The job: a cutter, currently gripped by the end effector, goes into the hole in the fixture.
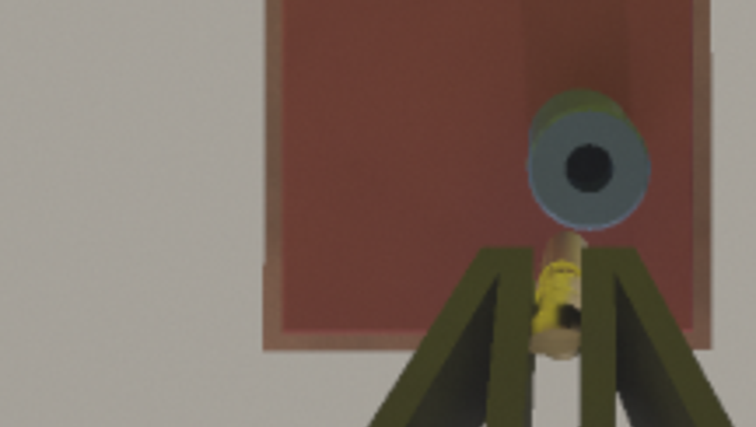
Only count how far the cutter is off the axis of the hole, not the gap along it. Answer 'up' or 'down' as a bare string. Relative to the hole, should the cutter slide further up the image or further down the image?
up

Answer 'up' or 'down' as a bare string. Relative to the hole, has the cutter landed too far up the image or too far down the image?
down

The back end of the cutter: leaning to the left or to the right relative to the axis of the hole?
Left

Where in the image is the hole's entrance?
[589, 168]

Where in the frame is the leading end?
[566, 252]

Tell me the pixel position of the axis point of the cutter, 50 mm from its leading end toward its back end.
[555, 333]

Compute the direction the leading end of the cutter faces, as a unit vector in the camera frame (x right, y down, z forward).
[0.00, 0.03, 1.00]

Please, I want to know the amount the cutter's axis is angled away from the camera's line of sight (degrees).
5.8°

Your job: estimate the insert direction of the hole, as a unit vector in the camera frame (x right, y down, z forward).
[-0.03, 0.03, 1.00]

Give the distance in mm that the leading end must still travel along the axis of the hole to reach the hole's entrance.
Can't tell exactly from nearly end-on: roughly 25 to 51 mm. A side view would help.

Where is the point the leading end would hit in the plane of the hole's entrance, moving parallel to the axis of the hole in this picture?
[561, 210]
